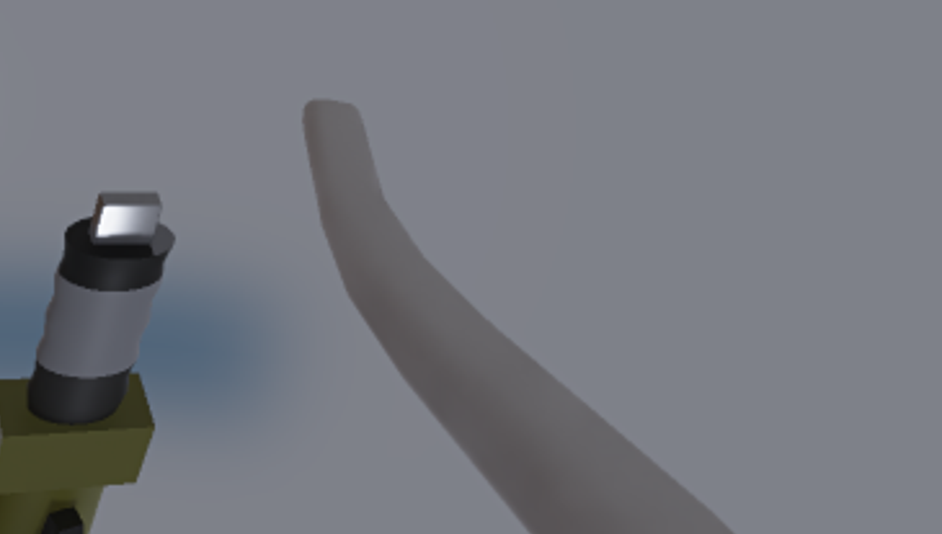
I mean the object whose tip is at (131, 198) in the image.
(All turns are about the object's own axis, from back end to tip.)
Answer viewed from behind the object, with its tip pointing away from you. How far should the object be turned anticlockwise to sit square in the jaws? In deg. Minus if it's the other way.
-16
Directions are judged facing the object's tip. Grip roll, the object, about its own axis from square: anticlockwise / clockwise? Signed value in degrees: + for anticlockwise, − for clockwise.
-16
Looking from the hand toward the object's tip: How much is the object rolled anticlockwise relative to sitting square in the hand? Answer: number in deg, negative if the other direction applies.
16
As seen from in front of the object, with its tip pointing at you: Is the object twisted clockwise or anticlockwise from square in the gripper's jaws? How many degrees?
16 deg clockwise
